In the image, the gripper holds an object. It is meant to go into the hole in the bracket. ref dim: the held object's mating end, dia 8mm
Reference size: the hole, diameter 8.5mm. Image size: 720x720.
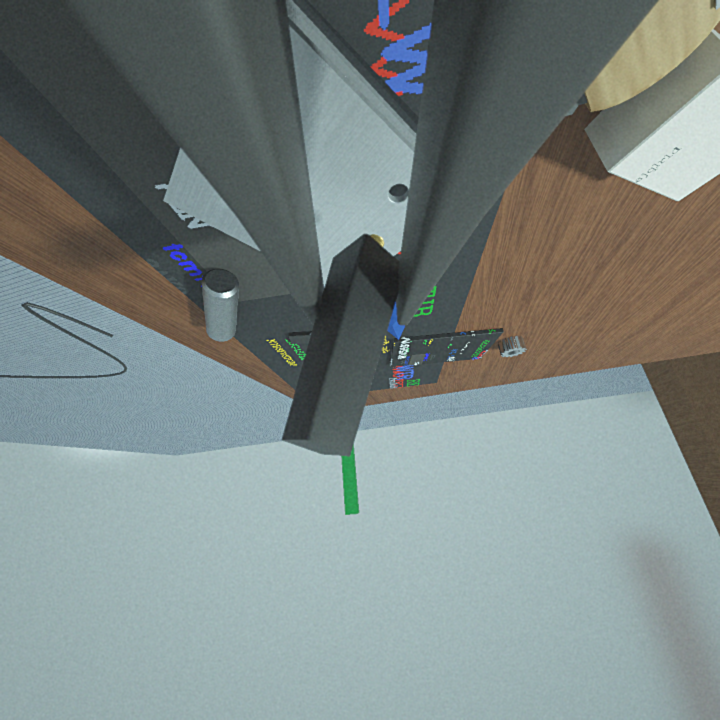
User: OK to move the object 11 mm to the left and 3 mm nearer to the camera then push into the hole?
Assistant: No. That move goes the wrong way. Swing the object's rear end 13° to the right, pivoting on its leading end. Shift the object 11 mm to the right and 3 mm nearer to the camera. Then slide it straight in.
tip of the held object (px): (374, 241)
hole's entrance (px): (398, 193)
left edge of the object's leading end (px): (365, 240)
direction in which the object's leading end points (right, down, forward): [0.23, -0.88, 0.42]
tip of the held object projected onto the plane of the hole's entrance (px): (373, 201)
